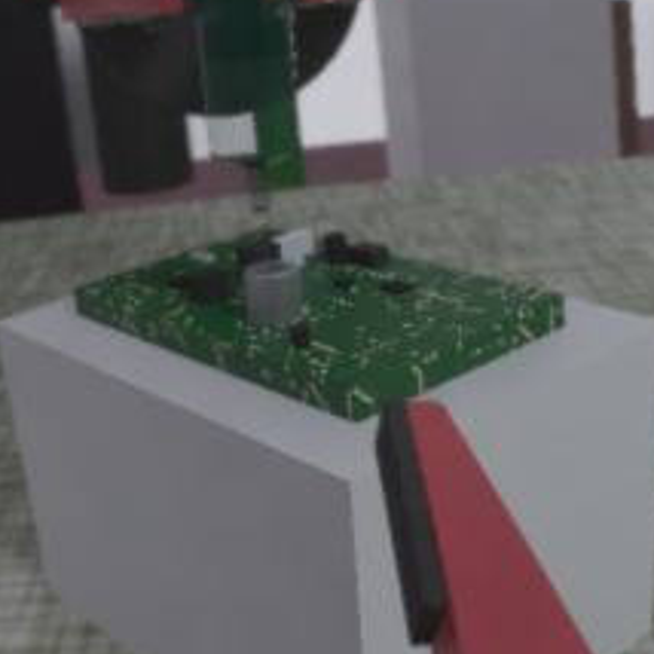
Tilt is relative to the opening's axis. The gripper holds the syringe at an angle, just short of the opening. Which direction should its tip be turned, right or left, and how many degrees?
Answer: Right, 2 degrees
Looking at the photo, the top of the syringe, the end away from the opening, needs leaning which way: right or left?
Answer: left
